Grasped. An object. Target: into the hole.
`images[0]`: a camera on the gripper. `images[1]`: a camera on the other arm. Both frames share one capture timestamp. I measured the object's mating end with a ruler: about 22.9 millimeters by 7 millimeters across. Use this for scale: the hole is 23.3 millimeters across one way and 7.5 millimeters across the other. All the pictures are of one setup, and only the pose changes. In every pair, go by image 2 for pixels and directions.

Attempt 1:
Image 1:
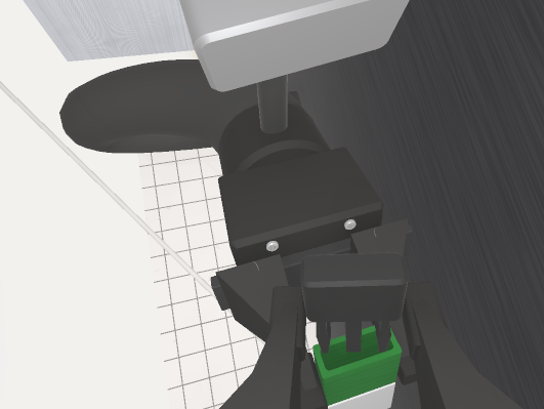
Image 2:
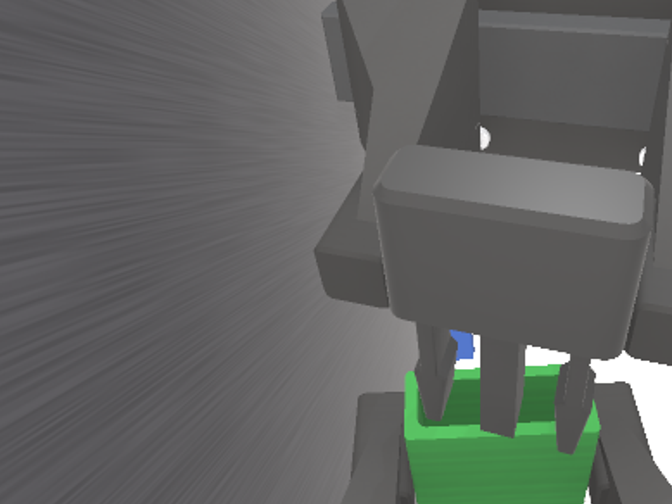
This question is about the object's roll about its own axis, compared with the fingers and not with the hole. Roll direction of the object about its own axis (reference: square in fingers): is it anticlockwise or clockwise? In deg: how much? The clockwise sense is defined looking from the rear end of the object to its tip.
0.0°
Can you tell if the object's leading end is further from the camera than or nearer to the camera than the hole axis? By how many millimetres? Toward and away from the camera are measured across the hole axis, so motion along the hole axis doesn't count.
nearer, 2.3 mm
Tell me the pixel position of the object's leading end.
(502,413)
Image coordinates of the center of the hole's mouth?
(498,399)
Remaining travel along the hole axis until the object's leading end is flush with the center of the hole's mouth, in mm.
0.3 mm

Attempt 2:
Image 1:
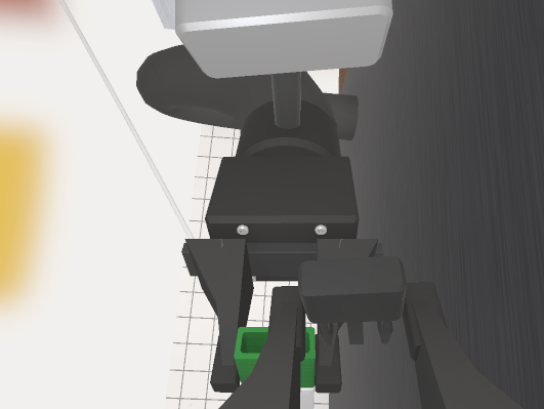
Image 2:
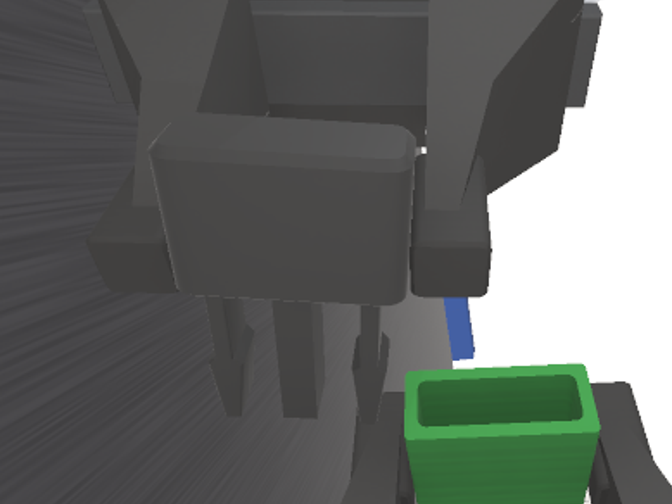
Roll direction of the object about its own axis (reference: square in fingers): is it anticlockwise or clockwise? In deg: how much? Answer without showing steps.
clockwise, 0.1°
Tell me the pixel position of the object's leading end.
(305,399)
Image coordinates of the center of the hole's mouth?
(498,399)
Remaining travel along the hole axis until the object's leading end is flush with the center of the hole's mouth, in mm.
3.9 mm
